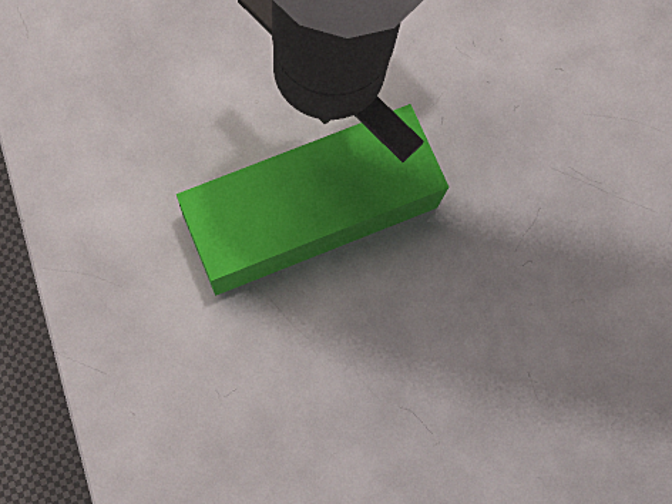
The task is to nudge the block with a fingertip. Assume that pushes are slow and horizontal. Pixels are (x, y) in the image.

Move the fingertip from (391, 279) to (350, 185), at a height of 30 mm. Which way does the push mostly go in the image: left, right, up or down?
up

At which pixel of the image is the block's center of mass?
(311, 201)

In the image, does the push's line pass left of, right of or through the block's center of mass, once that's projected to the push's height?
Right of it

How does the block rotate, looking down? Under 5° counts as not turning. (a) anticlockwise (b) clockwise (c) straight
a
